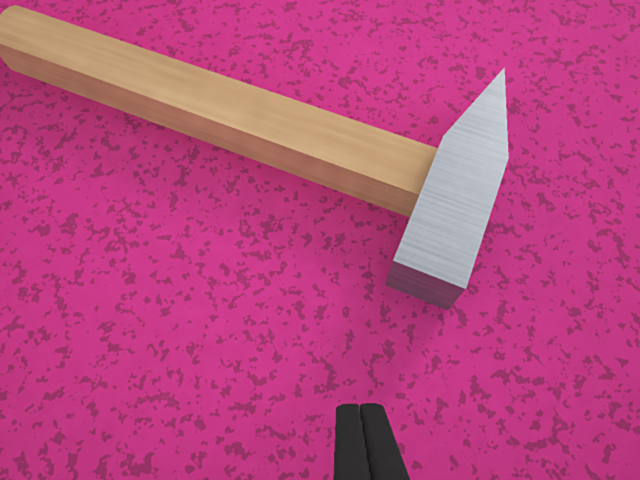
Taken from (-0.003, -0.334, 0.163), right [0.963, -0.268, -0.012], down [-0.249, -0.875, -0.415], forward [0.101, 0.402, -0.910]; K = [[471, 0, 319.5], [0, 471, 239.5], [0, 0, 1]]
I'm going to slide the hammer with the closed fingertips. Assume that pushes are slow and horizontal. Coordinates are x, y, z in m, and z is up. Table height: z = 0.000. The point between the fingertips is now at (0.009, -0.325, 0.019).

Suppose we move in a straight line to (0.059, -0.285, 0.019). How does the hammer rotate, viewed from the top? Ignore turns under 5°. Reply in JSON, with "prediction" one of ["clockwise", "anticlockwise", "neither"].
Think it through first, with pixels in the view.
The push goes from (359, 408) to (463, 244).
In the view, it goes mostly up.
The center of mass is at (419, 184). Projected to the push's height, it's at (423, 174).
The push's line passes right of the center of mass.
Pushing up, right of the center of mass, turns it counterclockwise.
Answer: {"prediction": "anticlockwise"}

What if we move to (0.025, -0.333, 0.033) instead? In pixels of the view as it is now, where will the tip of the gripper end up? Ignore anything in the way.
(428, 414)

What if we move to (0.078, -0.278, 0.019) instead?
(508, 210)

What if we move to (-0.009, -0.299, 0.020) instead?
(275, 338)
